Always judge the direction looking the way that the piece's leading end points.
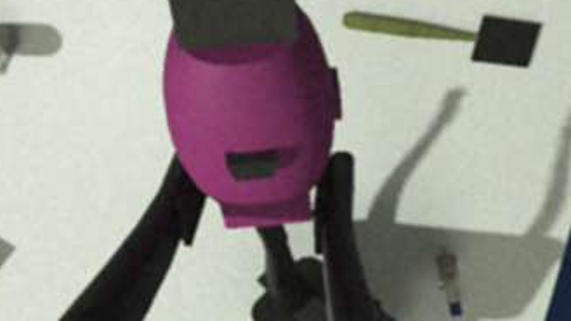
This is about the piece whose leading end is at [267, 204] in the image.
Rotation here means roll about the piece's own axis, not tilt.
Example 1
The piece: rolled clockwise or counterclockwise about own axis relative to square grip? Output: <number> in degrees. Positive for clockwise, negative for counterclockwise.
-10
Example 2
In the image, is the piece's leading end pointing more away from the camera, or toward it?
Away
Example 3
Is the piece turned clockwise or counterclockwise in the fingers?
Counterclockwise
